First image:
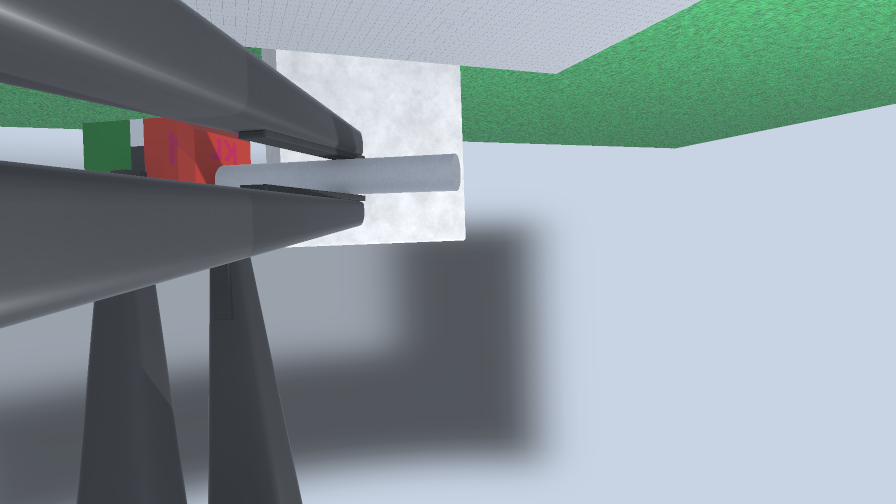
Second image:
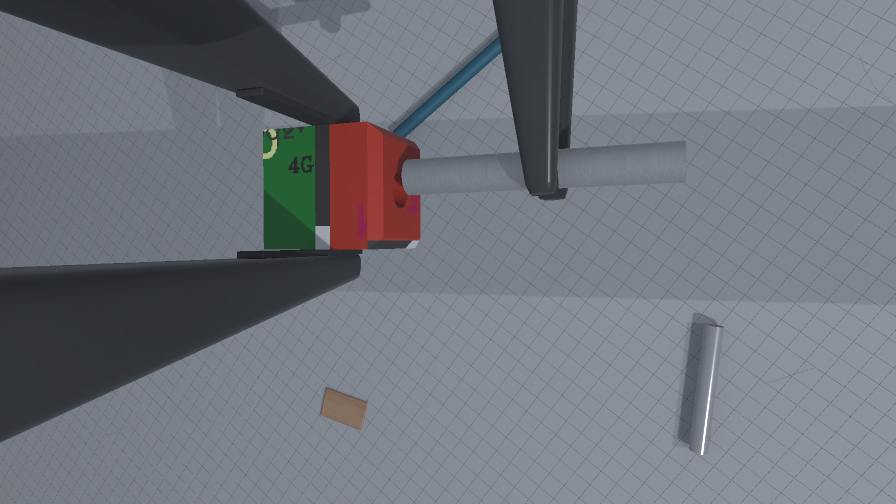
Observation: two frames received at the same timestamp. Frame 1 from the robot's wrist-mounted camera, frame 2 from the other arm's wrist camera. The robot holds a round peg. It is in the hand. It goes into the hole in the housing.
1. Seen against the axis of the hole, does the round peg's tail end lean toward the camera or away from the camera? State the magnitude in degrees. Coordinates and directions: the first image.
toward, 1°
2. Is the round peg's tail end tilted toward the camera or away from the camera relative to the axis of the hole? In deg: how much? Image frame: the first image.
toward, 1°
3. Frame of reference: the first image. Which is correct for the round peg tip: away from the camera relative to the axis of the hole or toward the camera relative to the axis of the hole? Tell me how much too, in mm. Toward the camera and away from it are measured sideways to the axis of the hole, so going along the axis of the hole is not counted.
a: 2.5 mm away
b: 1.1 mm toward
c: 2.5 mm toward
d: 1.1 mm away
c
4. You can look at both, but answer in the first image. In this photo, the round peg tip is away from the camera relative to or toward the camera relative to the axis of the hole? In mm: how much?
toward, 2.5 mm
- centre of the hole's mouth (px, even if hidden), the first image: (225, 184)
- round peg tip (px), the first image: (225, 182)
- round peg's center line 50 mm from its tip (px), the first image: (438, 173)
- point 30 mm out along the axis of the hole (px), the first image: (345, 179)
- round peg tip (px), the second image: (408, 177)
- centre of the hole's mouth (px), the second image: (400, 189)
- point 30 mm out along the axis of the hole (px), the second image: (542, 184)
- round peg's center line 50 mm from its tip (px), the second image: (663, 162)
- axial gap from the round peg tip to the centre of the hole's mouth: 1.9 mm
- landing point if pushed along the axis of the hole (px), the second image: (400, 177)
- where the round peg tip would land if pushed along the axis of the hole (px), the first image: (218, 182)
